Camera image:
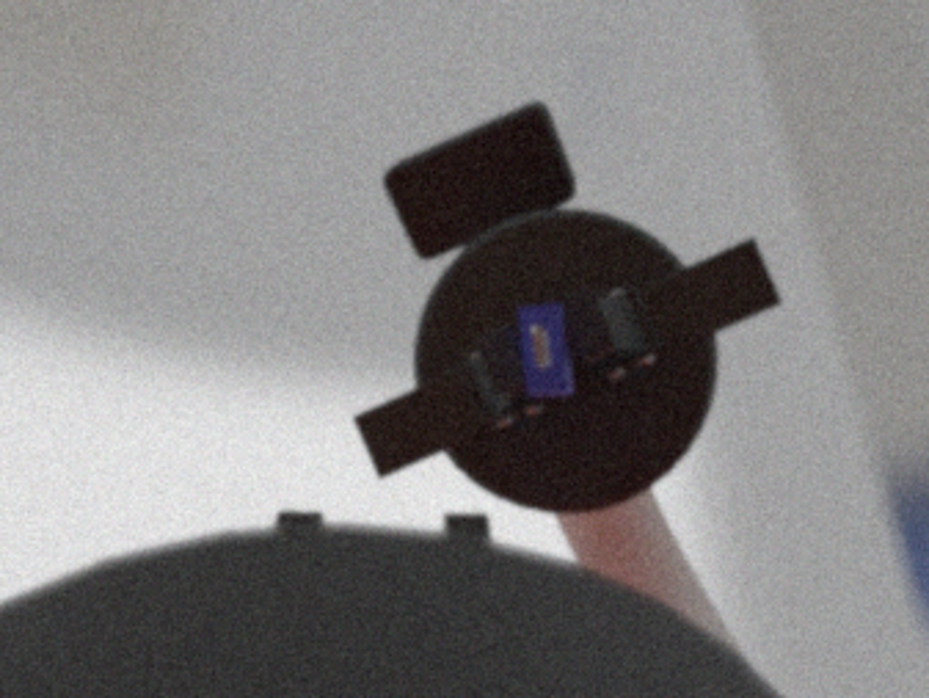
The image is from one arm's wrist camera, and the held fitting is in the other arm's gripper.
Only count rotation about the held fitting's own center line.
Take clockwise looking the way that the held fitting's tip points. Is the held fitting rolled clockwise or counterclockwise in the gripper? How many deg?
17.3 deg counterclockwise

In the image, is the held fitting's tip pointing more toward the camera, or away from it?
Toward

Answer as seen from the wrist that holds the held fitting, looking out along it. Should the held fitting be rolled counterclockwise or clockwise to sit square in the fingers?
Clockwise

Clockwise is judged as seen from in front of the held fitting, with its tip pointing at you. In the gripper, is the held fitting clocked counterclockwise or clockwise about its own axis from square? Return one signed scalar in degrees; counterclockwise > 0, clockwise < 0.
-17.3
